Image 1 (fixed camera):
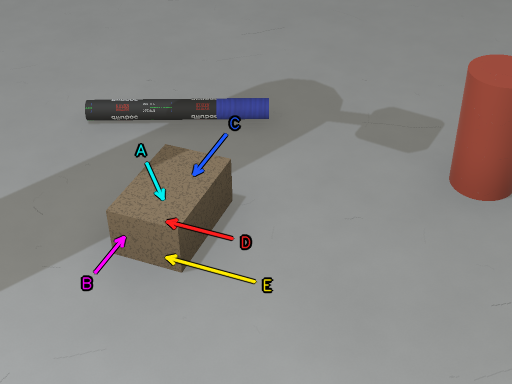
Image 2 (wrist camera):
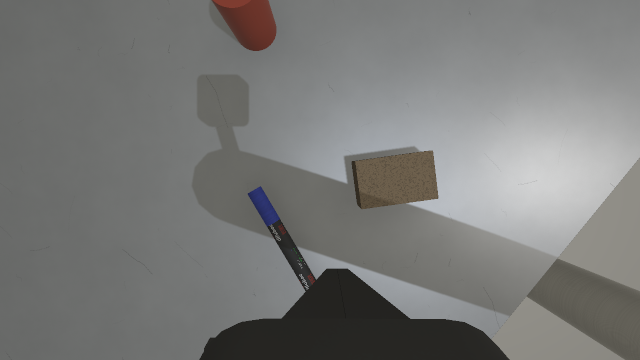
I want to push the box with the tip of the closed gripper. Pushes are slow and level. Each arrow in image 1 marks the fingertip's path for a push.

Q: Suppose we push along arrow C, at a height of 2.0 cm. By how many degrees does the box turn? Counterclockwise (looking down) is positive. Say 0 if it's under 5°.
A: 0
